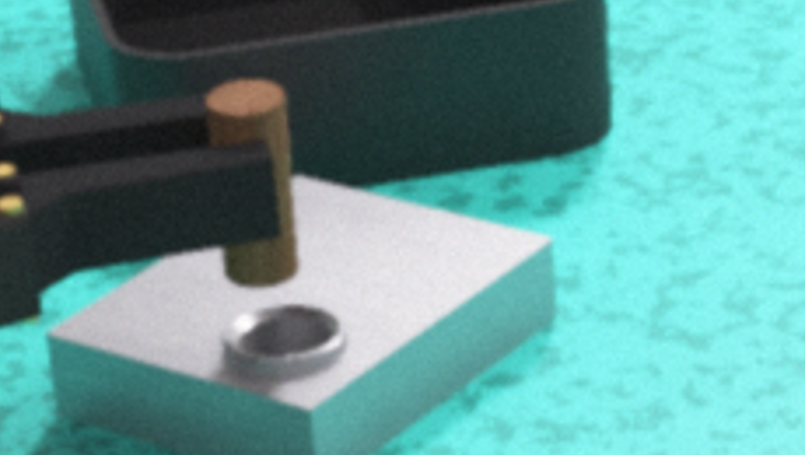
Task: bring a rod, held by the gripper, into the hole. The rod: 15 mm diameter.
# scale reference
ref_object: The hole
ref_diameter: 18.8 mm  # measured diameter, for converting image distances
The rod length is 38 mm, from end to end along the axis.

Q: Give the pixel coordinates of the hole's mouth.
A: (284, 330)
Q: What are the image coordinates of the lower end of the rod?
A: (261, 270)
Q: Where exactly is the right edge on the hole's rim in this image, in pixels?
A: (331, 325)
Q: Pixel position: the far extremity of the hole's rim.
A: (282, 309)
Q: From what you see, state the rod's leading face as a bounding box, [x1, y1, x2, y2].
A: [224, 251, 299, 288]
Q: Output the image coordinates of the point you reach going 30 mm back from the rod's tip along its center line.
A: (248, 133)
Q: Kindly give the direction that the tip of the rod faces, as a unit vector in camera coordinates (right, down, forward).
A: [0.04, 0.82, 0.56]
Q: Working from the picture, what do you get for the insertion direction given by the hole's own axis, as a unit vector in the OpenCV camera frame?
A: [0.06, 0.85, 0.52]
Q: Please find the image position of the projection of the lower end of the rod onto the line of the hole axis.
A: (278, 277)
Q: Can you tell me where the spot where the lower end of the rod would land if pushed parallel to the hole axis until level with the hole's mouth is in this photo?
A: (267, 322)
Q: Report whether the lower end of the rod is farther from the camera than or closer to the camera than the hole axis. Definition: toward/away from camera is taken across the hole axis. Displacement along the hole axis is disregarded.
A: farther
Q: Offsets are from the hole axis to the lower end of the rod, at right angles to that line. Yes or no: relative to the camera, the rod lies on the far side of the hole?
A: Yes
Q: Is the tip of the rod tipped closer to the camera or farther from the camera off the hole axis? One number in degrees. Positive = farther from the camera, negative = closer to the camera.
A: 3
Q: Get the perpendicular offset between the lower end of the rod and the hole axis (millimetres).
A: 5.2 mm
